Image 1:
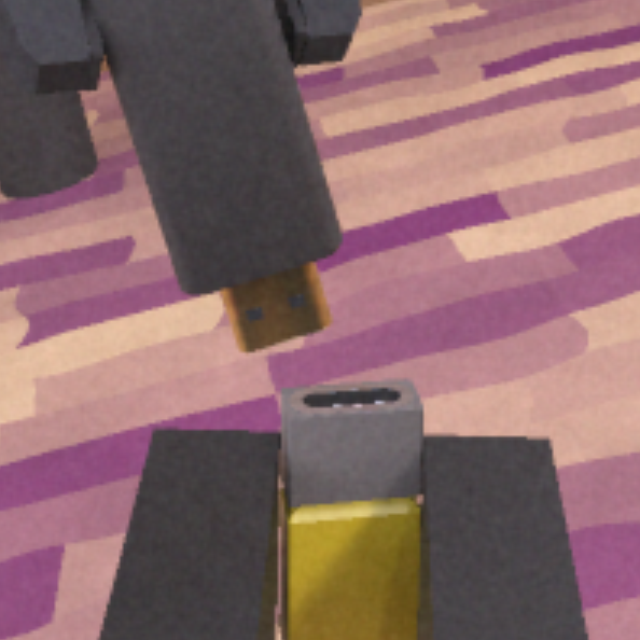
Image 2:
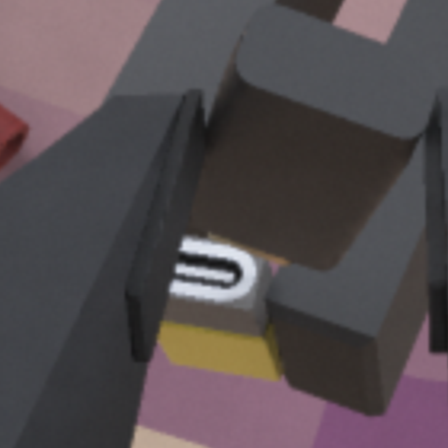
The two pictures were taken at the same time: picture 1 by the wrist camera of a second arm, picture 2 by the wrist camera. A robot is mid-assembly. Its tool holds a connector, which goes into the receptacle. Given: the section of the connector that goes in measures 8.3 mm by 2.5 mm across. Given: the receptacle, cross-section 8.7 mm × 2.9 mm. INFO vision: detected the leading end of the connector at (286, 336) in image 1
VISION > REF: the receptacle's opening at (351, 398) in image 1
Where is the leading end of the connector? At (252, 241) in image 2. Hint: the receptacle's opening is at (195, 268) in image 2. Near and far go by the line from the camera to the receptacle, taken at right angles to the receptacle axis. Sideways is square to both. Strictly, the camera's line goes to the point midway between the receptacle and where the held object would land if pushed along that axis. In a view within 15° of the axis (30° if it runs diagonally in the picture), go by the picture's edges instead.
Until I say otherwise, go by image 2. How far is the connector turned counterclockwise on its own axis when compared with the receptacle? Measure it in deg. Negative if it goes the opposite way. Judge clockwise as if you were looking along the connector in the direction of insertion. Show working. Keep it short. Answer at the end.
Across its tip, its midline runs from (207, 225) to (297, 257)
Matched to the receptacle, that would run from (206, 229) to (298, 253)
So it's rolled about 5° clockwise
So: -5
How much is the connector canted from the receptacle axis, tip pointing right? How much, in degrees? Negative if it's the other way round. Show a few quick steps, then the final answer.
Tip at (252, 241)
30 mm back along its center line: (318, 110)
If it were straight, that would be at (195, 84)
The difference has a component of 102.7 px right
At about 14.48 px/mm, that's 102.7 / 14.48 = 7.1 mm
Its tail end leans asin(7.1 / 30) = 14° that way, so its tip points left
So: -14
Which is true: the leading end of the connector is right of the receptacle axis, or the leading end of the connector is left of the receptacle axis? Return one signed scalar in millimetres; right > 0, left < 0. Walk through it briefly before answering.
Tip at (252, 241), receptacle at (195, 268)
Gap along the axis ≈ 6.5 mm
Pushed straight in, it lands at (262, 267)
Its miss has a component of 61.9 px right
Scale that way ≈ 11.24 px/mm
Offset = 61.9 / 11.24 = 5.5 mm
So: 5.5
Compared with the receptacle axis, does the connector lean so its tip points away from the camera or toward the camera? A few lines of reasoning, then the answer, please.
Tip at (252, 241)
30 mm back along its center line: (318, 110)
If it were straight, that would be at (195, 84)
The difference has a component of 62.4 px toward the camera
At about 12.76 px/mm, that's 62.4 / 12.76 = 4.9 mm
Its tail end leans asin(4.9 / 30) = 9° that way, so its tip points away from the camera
So: Away
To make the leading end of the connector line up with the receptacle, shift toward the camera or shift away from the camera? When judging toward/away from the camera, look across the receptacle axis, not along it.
Away
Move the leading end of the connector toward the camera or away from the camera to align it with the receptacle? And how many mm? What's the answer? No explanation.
2.4 mm away
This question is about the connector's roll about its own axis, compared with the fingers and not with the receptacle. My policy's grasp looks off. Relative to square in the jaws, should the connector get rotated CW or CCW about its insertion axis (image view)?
CCW
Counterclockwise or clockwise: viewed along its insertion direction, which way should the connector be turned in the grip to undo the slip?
It should be turned counterclockwise in the grip.
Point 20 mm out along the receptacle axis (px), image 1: (355, 176)
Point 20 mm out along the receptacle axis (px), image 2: (154, 180)
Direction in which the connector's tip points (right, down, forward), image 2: [-0.24, 0.38, 0.89]
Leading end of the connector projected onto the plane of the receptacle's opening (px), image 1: (285, 409)
